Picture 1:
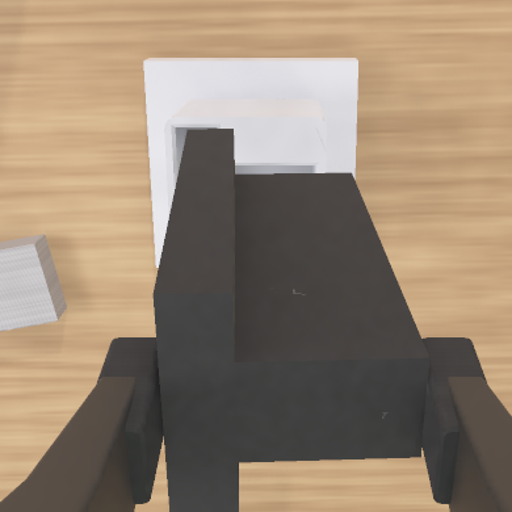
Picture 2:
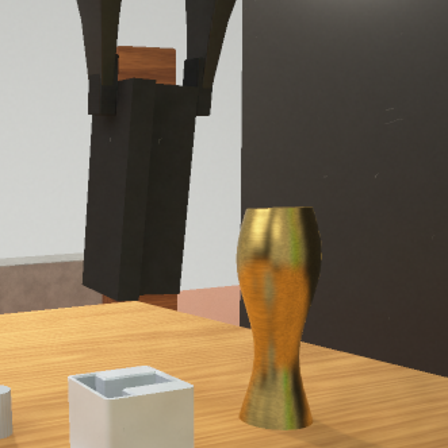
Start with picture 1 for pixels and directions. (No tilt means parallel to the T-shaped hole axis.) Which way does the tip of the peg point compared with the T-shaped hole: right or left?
Left

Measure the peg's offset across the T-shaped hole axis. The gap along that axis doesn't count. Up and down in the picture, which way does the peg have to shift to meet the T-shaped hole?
Down

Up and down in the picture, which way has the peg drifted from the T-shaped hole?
Up

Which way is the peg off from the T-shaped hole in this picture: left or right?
right

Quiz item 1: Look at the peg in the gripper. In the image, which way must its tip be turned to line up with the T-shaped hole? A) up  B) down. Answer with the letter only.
B

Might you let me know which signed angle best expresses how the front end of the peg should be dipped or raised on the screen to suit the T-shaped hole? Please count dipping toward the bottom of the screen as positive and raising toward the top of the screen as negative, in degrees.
+5°

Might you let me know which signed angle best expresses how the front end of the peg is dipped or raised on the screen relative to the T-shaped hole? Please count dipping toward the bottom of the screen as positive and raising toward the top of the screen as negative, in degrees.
-5°
